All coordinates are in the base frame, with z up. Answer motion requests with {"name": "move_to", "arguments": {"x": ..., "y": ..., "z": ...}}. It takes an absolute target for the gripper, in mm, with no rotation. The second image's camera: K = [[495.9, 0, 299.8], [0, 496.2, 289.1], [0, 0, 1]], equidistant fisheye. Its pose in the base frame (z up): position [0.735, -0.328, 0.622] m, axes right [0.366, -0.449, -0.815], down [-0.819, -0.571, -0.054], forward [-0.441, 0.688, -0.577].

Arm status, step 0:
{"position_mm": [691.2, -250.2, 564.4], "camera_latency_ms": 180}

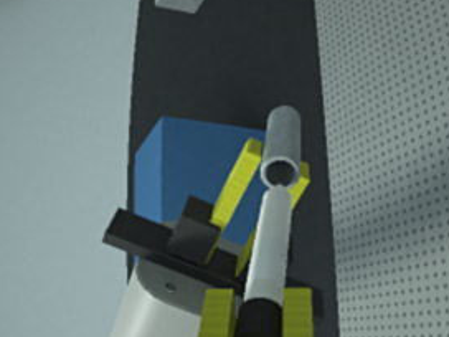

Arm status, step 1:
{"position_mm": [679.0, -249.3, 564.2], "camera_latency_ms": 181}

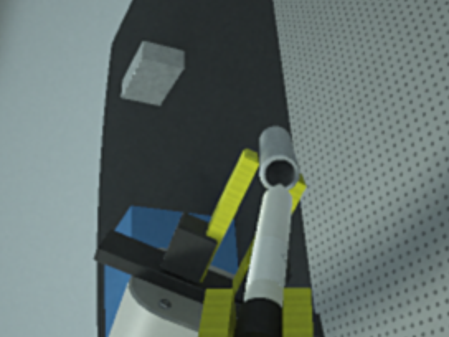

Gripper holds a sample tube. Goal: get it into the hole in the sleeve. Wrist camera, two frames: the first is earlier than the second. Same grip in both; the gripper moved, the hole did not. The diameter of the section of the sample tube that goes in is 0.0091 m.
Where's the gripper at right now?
[679.0, -249.3, 564.2]

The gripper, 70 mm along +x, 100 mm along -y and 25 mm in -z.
{"name": "move_to", "arguments": {"x": 749.0, "y": -349.3, "z": 539.2}}

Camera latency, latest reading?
181 ms
